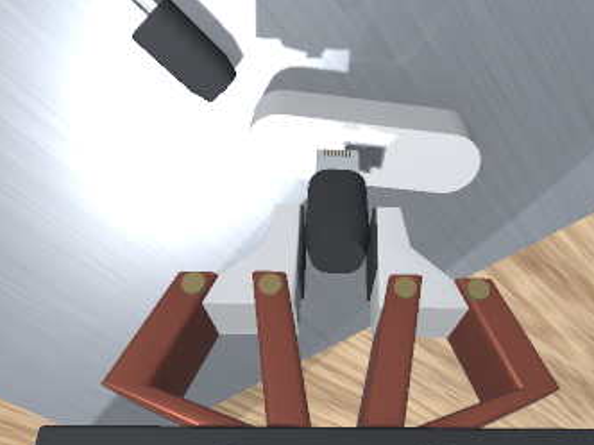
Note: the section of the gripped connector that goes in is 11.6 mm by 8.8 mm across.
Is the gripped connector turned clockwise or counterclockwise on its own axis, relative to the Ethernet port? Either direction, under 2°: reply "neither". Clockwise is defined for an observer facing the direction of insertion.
counterclockwise

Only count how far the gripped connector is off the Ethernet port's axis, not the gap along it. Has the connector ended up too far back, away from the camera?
No
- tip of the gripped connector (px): (337, 159)
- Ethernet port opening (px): (363, 155)
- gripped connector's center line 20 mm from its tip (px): (337, 199)
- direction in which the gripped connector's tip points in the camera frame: [-0.03, -0.67, 0.74]
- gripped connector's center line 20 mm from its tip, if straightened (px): (337, 200)
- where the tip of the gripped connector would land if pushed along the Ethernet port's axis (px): (337, 133)
